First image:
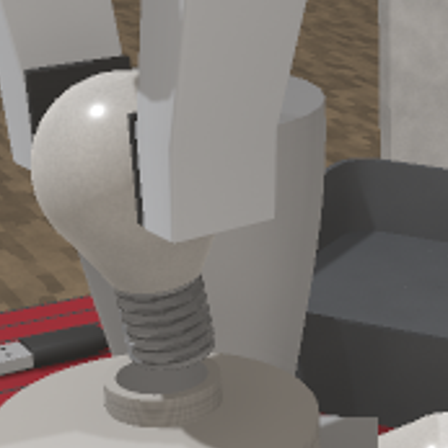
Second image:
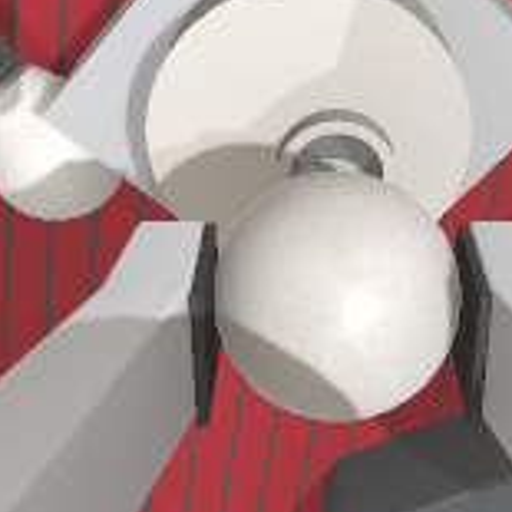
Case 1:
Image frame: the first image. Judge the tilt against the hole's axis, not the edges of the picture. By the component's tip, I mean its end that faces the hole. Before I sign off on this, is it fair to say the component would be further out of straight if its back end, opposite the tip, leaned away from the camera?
No
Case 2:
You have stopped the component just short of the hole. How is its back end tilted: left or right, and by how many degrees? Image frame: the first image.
Left, 6°
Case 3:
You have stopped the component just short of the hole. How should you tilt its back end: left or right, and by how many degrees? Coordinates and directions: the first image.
Right, 6°
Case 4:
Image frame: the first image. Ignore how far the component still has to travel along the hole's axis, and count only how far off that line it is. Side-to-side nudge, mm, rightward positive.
-2.5 mm
